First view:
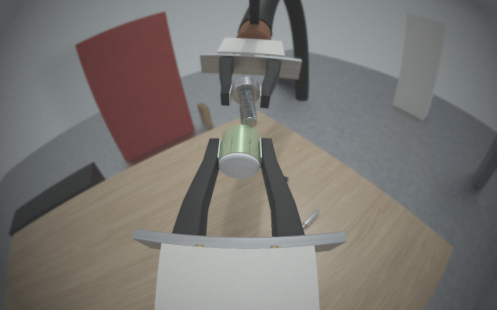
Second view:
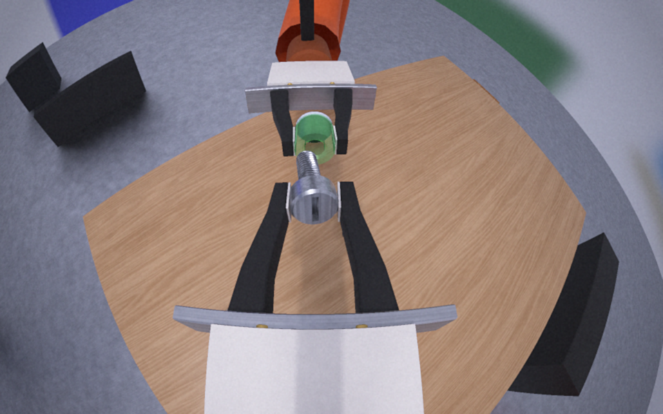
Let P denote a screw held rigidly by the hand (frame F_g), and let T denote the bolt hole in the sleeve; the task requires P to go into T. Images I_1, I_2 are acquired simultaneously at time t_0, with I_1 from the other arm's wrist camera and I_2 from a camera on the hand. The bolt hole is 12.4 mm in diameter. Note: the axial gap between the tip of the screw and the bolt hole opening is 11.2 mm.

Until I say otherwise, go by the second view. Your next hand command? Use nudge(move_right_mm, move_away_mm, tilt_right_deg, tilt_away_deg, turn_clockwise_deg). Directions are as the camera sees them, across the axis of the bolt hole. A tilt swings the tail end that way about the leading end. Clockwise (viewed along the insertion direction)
nudge(5.1, 2.7, -6, 7, 0)
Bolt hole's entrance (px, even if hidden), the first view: (241, 137)
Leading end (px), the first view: (249, 123)
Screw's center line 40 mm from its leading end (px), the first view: (245, 87)
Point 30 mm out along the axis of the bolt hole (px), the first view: (243, 109)
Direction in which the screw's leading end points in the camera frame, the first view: [0.07, 0.86, -0.51]
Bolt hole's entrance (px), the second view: (314, 149)
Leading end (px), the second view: (306, 158)
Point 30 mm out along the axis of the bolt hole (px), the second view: (316, 185)
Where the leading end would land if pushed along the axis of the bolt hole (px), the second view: (306, 146)
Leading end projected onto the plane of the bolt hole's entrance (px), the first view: (248, 135)
